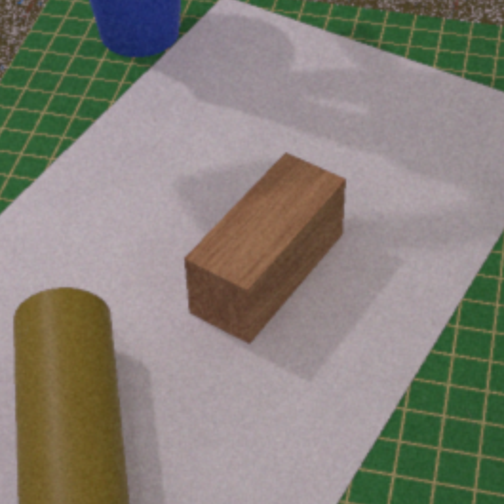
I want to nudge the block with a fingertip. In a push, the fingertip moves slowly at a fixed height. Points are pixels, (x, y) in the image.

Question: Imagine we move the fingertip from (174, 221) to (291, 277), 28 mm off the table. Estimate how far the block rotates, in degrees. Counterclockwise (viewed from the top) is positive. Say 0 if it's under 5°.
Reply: 56
